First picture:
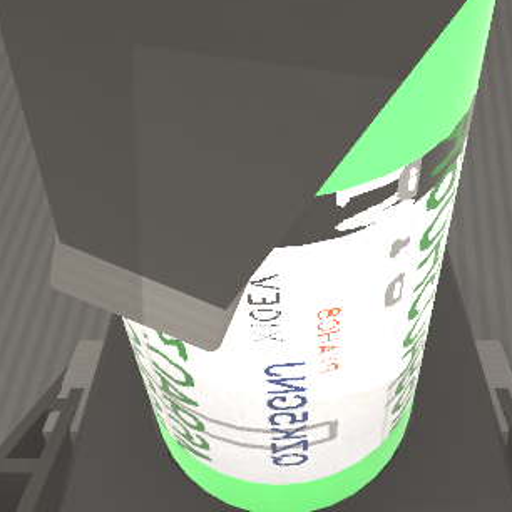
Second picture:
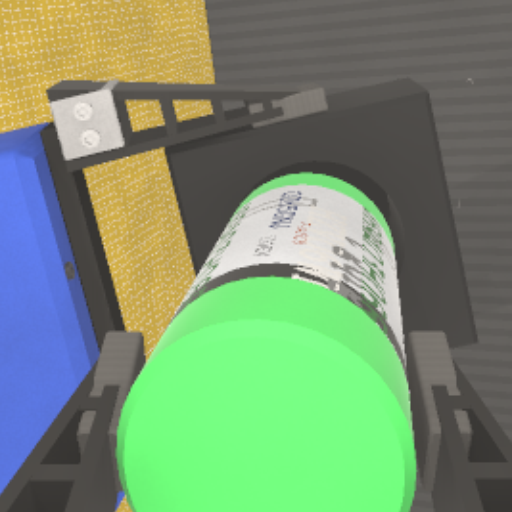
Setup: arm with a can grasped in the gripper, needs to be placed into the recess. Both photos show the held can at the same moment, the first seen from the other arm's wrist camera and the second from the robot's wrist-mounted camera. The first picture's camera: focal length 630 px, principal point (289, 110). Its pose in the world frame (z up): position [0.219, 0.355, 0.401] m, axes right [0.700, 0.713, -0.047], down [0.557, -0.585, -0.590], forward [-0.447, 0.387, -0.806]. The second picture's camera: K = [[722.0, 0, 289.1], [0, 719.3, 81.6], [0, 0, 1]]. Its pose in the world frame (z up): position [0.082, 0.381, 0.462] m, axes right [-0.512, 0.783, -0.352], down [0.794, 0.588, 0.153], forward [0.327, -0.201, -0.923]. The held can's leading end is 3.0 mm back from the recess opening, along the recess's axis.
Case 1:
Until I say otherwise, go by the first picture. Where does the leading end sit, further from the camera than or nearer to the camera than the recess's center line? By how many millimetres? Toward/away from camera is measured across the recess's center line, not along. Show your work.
The first picture: leading end at (283, 375), recess at (282, 373)
The second picture: leading end at (309, 253), recess at (316, 247)
Let g be the gap along the axis, d the offset away from the first picture's camera, and s the offset to the right in the first picture
s ≈ 0.3 mm
In the first picture it looks -0.4 mm out along the axis: 0.57 g + 0.82 d = -0.4
In the second picture it looks -2.5 mm across the axis (right is positive): 1.0 d + 0.09 s = -2.5
Solving: g = 2.9 mm, d = -2.5 mm
Final answer: nearer, 2.5 mm
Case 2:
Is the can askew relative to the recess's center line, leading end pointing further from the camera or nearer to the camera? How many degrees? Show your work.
Leading end at (283, 375)
30 mm back along its center line: (278, 287)
If it were straight, that would be at (283, 270)
The difference has a component of 15.6 px nearer to the camera
At about 4.36 px/mm, that's 15.6 / 4.36 = 3.6 mm
Its tail end leans asin(3.6 / 30) = 7° that way, so its leading end points further from the camera
Final answer: further, 7 degrees
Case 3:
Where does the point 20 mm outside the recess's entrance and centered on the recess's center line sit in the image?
(282, 309)
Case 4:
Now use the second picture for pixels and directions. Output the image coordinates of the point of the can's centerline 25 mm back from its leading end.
(301, 287)
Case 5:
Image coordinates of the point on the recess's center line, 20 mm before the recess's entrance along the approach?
(320, 272)
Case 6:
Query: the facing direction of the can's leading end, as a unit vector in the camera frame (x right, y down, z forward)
[0.11, -0.13, 0.99]
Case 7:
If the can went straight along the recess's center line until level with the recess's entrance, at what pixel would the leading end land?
(308, 250)
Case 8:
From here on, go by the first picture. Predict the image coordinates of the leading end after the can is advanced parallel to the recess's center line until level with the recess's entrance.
(284, 385)
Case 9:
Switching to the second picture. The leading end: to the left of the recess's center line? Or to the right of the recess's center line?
left
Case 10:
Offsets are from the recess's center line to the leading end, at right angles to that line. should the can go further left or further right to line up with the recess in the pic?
further right
